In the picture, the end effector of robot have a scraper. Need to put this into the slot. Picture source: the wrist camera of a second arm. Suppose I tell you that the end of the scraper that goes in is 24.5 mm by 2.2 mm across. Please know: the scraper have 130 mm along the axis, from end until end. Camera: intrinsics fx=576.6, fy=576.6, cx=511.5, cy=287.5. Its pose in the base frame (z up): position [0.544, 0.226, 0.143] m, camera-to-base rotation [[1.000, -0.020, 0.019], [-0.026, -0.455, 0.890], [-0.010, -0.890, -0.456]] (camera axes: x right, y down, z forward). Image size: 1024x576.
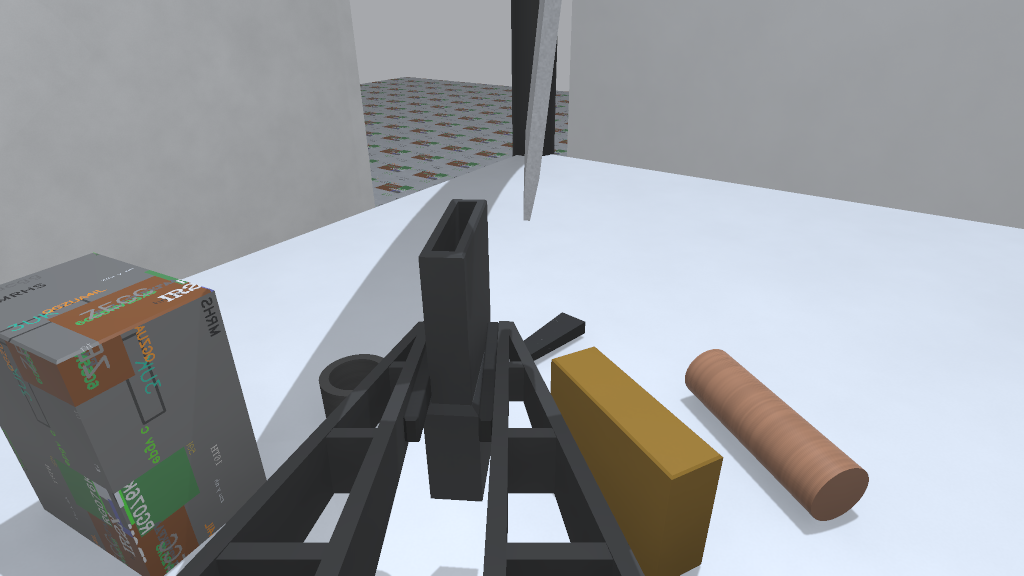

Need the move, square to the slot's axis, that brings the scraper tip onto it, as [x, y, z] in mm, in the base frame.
[-13.0, 0.5, 0.0]
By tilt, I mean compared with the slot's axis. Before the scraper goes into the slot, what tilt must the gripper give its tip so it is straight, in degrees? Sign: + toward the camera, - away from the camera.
+6°
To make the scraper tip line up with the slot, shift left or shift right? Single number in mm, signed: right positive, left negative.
-13
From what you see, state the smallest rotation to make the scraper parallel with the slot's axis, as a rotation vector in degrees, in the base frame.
[-6, -6, 0]
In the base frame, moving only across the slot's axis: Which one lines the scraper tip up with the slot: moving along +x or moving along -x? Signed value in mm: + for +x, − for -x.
-13
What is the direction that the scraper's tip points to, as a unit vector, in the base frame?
[-0.10, 0.09, -0.99]
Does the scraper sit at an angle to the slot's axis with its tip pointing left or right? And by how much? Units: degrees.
left, 6°
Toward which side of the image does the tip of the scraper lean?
Left
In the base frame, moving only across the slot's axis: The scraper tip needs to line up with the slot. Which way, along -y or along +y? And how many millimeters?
0 mm
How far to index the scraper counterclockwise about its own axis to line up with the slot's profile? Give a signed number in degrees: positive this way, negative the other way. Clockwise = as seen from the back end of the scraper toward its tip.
-4
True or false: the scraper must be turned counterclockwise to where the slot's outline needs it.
False
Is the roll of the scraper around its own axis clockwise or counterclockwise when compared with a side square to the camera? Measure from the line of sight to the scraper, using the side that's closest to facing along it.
counterclockwise
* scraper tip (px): (526, 195)
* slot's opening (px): (456, 223)
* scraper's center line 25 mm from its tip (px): (543, 49)
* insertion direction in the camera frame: [0.01, 0.89, 0.45]
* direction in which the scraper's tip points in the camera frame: [-0.09, 0.84, 0.53]
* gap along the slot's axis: 5 mm
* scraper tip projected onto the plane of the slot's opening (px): (526, 223)
